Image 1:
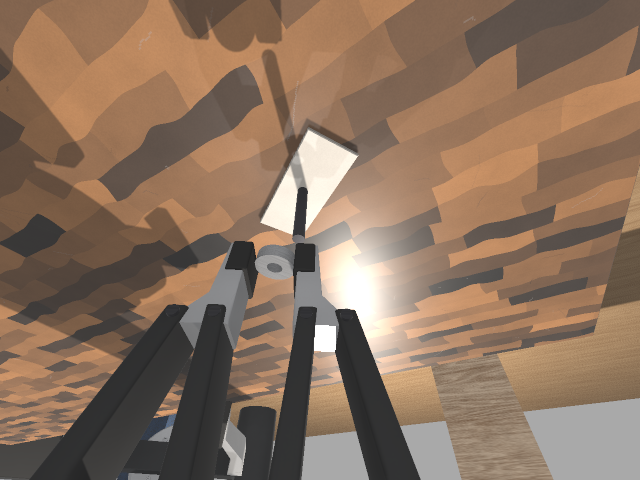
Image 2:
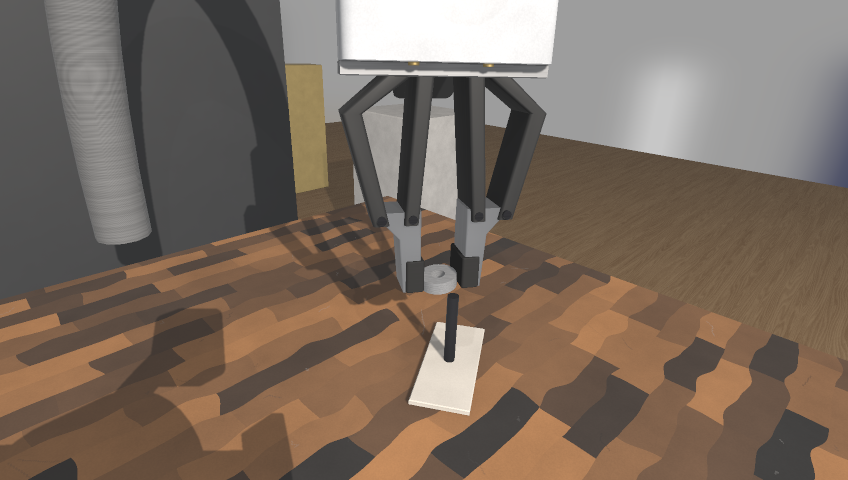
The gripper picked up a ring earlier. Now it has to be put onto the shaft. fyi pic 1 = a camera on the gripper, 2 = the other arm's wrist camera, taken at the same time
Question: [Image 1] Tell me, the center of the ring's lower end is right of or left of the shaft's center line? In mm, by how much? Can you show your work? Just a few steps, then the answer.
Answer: Leading end at (277, 257), shaft at (298, 239)
Gap along the axis ≈ 10.2 mm
Pushed straight on, it lands at (279, 243)
Its miss has a component of 18.0 px left
Scale that way ≈ 1.88 px/mm
Offset = 18.0 / 1.88 = 9.6 mm
Answer: Left, 9.6 mm
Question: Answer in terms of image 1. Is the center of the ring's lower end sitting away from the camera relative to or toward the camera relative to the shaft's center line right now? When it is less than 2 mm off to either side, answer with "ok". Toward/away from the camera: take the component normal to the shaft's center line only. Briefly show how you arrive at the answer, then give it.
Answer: Image 1: leading end at (277, 257), shaft at (298, 239)
Image 2: leading end at (438, 284), shaft at (453, 295)
Let g be the gap along the axis, d the offset away from image 1's camera, and s the offset to the right in image 1
s ≈ -9.6 mm
In image 1 it looks 10.2 mm out along the axis: 0.71 g + 0.71 d + 0.03 s = 10.2
In image 2 it looks 5.5 mm out along the axis: 0.86 g - 0.49 d + 0.1 s = 5.5
Solving: g = 10.1 mm, d = 4.6 mm
Answer: Away
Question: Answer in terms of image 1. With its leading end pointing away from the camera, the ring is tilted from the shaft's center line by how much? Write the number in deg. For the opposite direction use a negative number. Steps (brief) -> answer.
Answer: Leading end at (277, 257)
10 mm back along its center line: (273, 273)
If it were straight, that would be at (275, 272)
The difference has a component of 0.7 px away from the camera
At about 1.26 px/mm, that's 0.7 / 1.26 = 0.6 mm
Its tail end leans asin(0.6 / 10) = 3° that way, so its leading end points toward the camera
Answer: -3
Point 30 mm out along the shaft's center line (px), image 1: (294, 285)
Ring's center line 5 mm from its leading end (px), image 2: (437, 276)
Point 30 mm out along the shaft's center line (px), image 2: (456, 247)
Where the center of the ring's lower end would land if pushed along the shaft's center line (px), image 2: (437, 300)
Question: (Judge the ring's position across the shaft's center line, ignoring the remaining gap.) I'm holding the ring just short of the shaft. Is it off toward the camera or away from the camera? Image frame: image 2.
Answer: It's off toward the camera.
